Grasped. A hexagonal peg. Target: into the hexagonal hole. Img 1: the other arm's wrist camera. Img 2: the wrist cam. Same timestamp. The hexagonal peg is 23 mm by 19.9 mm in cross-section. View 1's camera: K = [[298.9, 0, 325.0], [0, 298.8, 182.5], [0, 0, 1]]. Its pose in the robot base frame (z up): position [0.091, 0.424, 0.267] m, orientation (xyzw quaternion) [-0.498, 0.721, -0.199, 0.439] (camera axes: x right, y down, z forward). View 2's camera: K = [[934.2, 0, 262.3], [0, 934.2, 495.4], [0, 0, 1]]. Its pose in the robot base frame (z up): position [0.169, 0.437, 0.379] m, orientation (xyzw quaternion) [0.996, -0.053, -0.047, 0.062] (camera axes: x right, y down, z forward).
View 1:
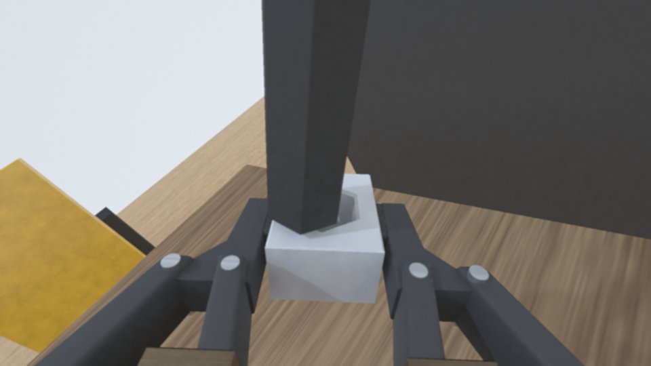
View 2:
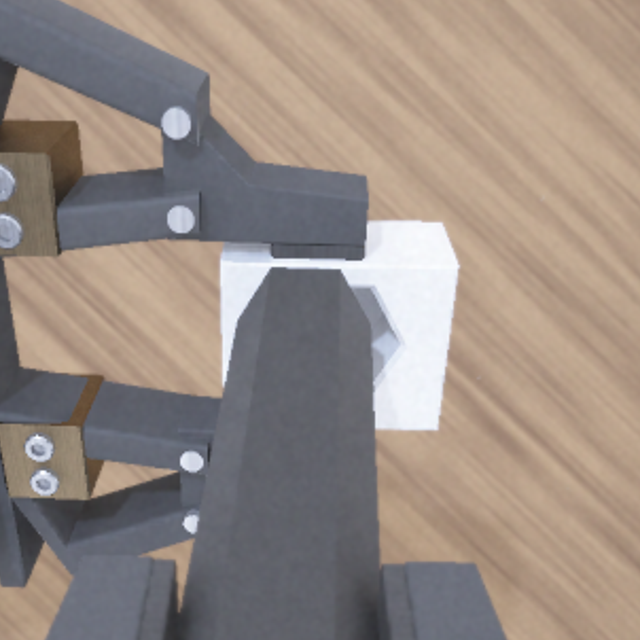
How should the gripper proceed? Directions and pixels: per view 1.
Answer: Swing the hexagonal peg's tail end 3° left and 3° away from the camera, pivoting on its tip. Shift the hexagonal peg 5.9 mm right and 5.0 mm away from the camera. Then guide it straight in.
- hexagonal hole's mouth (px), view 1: (323,204)
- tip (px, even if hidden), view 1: (304,208)
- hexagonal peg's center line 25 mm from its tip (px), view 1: (308,134)
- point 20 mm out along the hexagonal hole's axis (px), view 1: (324,149)
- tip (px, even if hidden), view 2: (304,321)
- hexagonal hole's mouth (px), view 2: (333,346)
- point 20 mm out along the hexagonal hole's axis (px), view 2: (337,401)
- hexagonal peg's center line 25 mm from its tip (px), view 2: (297,399)
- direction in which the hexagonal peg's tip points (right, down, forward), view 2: [0.07, -0.62, 0.78]
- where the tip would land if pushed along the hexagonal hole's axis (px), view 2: (303,315)
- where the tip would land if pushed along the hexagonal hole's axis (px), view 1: (304,214)

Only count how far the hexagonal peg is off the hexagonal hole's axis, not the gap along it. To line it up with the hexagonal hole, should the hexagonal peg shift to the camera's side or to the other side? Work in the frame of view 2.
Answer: the other side

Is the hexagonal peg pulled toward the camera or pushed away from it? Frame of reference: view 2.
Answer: pulled
